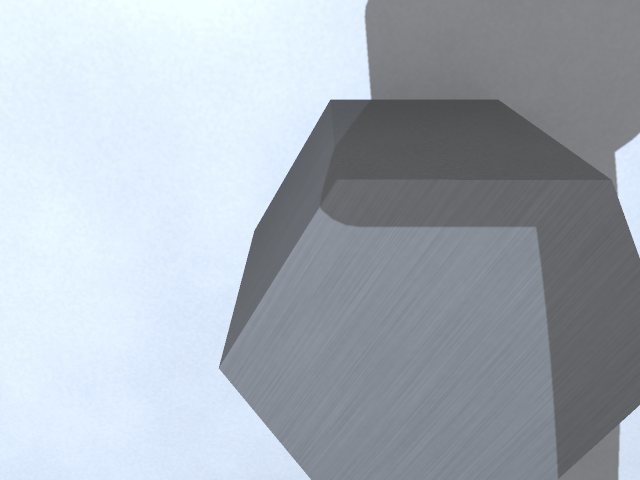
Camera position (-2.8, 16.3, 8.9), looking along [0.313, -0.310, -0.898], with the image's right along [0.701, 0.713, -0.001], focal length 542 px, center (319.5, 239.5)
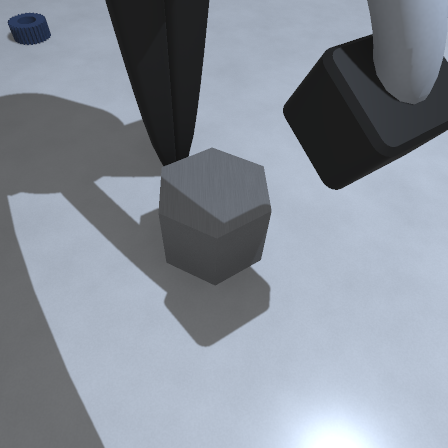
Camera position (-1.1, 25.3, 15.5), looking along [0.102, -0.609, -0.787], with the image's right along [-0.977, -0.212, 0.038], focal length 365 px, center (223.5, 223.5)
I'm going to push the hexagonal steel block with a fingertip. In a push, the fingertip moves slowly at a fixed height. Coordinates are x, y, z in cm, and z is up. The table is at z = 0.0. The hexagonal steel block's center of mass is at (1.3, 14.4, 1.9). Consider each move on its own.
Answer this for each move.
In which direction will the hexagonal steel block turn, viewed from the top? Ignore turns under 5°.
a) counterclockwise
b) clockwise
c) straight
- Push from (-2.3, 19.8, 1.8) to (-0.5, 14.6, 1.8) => a
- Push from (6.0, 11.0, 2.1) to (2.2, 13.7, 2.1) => c
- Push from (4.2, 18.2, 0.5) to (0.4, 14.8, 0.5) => a
